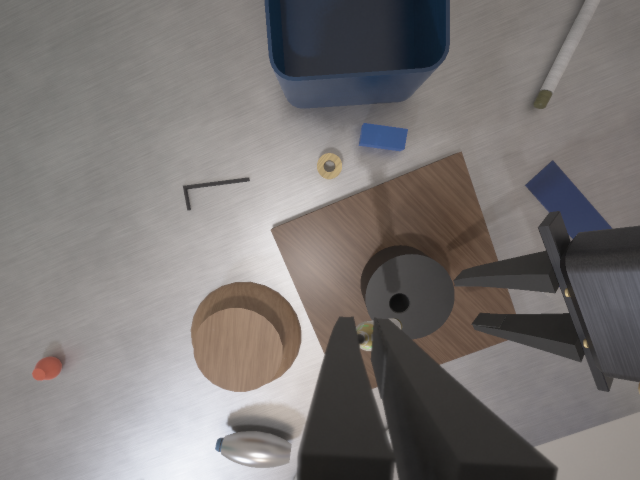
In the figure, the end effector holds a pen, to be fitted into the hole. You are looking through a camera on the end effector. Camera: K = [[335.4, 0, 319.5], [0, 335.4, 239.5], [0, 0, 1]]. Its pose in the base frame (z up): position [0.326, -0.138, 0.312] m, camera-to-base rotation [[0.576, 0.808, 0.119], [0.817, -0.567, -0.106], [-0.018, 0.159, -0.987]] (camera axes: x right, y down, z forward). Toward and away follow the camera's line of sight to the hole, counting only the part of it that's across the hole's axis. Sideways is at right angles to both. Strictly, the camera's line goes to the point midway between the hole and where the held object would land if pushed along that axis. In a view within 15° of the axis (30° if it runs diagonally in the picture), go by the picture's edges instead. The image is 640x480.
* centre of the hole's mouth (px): (399, 303)
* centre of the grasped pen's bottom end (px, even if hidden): (394, 326)
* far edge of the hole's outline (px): (404, 311)
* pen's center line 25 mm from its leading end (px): (390, 327)
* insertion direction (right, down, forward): [0.02, -0.16, 0.99]
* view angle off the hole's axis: 23 degrees
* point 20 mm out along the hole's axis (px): (405, 312)
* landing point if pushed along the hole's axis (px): (382, 301)
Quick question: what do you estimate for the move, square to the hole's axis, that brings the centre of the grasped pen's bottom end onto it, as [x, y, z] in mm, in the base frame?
[9.3, 10.4, 0.0]
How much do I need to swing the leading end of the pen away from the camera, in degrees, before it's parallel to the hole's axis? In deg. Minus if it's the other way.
-26
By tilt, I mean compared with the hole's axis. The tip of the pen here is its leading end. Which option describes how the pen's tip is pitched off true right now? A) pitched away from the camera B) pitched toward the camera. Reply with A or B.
A
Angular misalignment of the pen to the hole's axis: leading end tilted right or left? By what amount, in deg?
4 degrees right
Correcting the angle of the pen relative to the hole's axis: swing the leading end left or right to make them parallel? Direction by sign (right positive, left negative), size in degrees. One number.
-4
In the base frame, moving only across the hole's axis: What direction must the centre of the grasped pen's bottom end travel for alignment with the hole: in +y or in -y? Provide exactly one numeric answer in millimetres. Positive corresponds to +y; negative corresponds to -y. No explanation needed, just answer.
10.4
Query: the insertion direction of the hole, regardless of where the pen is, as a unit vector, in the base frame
[0.00, 0.00, -1.00]
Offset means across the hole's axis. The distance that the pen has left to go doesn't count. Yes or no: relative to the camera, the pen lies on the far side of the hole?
No
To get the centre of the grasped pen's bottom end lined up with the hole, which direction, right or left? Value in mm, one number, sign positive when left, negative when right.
-11.3
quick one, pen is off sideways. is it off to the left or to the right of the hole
to the left
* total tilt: 27 degrees
